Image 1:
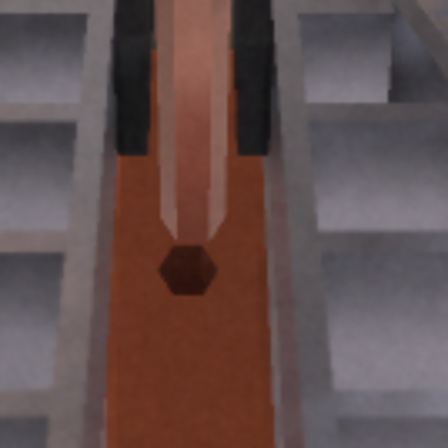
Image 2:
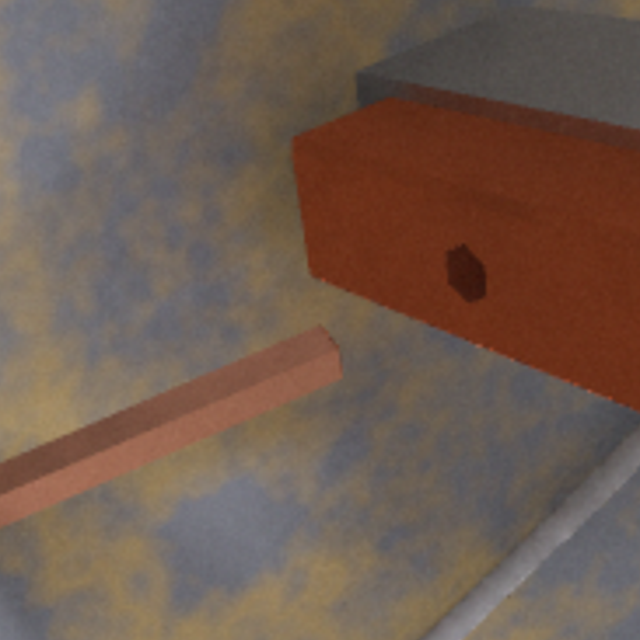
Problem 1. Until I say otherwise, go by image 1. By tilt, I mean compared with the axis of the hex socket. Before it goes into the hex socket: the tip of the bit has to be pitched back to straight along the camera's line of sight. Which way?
Away from the lens
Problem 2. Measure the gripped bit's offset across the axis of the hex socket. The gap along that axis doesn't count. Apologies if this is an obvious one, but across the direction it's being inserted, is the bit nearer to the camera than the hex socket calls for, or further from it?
nearer
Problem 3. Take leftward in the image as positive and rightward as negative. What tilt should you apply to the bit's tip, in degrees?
2°
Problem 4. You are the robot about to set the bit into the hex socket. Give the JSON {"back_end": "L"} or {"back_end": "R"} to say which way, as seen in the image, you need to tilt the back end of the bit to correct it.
{"back_end": "R"}
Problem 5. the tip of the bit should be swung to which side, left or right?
left
